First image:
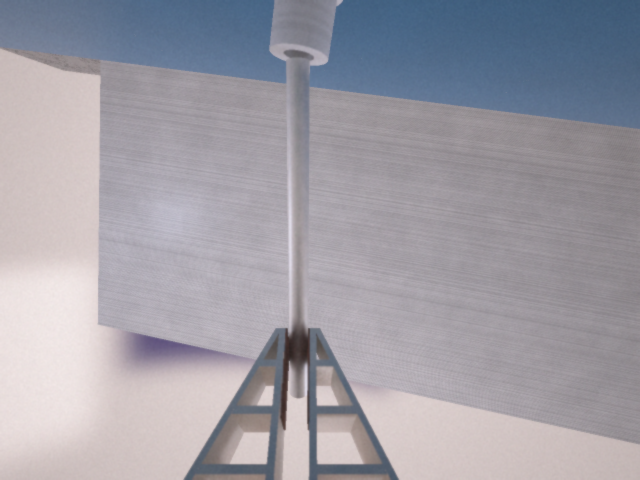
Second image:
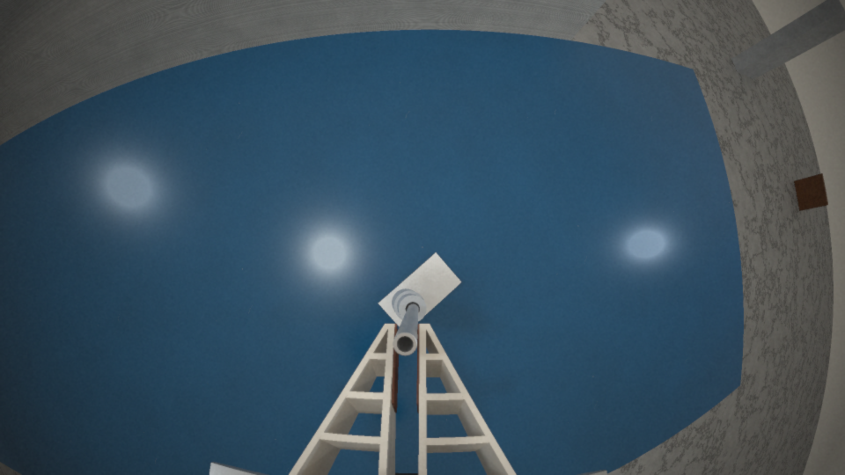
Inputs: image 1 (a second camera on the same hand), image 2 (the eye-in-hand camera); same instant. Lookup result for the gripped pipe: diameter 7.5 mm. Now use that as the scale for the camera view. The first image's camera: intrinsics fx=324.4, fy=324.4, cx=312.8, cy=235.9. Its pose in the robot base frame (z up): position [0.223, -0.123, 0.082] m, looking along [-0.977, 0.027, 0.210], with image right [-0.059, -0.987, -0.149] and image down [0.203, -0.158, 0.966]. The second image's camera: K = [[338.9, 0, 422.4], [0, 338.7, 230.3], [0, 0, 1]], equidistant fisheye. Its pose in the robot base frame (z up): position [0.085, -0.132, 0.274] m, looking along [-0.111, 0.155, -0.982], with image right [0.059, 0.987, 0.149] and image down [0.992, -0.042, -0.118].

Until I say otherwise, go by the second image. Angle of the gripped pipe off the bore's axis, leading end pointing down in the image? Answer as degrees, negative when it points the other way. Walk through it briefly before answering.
Leading end at (413, 309)
50 mm back along its center line: (411, 318)
If it were straight, that would be at (424, 320)
The difference has a component of 2.3 px up in the image
At about 1.9 px/mm, that's 2.3 / 1.9 = 1.2 mm
Its rear end leans asin(1.2 / 50) = 1° that way, so its leading end points down in the image
Answer: 1
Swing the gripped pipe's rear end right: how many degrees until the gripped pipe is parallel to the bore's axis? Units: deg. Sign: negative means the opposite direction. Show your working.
Leading end at (413, 309)
50 mm back along its center line: (411, 318)
If it were straight, that would be at (424, 320)
The difference has a component of 13.5 px left
At about 1.92 px/mm, that's 13.5 / 1.92 = 7.0 mm
Its rear end leans asin(7.0 / 50) = 8° that way, so its leading end points right
Answer: 8
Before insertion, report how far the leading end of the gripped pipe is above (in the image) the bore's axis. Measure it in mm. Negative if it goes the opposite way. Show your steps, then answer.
Leading end at (413, 309), bore at (412, 309)
Gap along the axis ≈ 1.7 mm
Pushed straight in, it lands at (412, 309)
Its miss has a component of 0.4 px down in the image
Scale that way ≈ 1.48 px/mm
Offset = 0.4 / 1.48 = 0.3 mm
Answer: -0.3
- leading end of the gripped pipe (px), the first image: (297, 60)
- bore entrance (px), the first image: (298, 55)
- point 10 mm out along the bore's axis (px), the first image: (294, 89)
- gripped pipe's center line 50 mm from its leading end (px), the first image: (298, 217)
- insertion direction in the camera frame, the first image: [0.15, -0.97, -0.21]
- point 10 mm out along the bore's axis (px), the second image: (414, 310)
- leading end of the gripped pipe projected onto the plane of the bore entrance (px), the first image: (298, 55)
